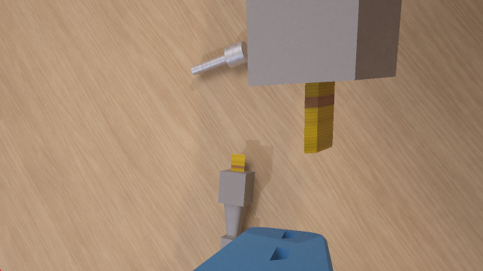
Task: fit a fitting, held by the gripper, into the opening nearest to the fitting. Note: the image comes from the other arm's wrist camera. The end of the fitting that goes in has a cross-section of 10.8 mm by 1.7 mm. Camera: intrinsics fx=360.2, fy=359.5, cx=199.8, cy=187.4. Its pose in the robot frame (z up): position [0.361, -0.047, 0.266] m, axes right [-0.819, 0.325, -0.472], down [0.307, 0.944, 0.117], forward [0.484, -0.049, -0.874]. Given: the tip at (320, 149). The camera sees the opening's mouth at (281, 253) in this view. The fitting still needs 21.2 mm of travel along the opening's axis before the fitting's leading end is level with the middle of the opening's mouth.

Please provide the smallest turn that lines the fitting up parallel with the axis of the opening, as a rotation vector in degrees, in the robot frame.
[14, -6, 0]

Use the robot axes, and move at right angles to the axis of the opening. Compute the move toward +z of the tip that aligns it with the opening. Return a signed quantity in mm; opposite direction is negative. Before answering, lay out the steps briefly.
Move to the right ≈ -6.0 mm, along [-0.89, 0.40, -0.21]
Move away from the viewer ≈ -3.9 mm, along [0.23, 0.02, -0.97]
z: -6.0 × -0.21 + -3.9 × -0.97 = 5.0 mm
Answer: 5.0

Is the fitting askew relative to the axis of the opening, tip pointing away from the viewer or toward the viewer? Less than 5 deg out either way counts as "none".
away

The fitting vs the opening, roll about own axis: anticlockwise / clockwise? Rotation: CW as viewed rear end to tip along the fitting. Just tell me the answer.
clockwise

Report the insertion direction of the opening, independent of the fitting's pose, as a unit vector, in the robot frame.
[0.38, 0.92, 0.11]

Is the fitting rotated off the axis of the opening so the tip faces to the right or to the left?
right

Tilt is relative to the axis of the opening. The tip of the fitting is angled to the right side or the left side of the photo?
It is angled to the right side.

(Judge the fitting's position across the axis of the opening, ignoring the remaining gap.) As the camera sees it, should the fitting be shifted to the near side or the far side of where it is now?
the near side

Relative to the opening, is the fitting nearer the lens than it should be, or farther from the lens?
Farther

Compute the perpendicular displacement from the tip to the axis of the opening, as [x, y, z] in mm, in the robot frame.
[4.5, -2.4, 5.0]

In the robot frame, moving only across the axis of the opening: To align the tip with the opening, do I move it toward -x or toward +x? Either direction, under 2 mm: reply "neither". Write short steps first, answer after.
Move to the right ≈ -6.0 mm, along [-0.89, 0.40, -0.21]
Move away from the viewer ≈ -3.9 mm, along [0.23, 0.02, -0.97]
x: -6.0 × -0.89 + -3.9 × 0.23 = 4.4 mm
Answer: +x

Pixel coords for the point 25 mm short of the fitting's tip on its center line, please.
(324, 13)

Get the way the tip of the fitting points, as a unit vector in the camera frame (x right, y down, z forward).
[0.06, 0.96, 0.27]

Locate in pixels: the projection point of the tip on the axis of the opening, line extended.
(289, 146)

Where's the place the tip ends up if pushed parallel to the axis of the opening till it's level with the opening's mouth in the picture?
(312, 253)

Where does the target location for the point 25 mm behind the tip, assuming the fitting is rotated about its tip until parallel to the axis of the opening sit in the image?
(330, 22)
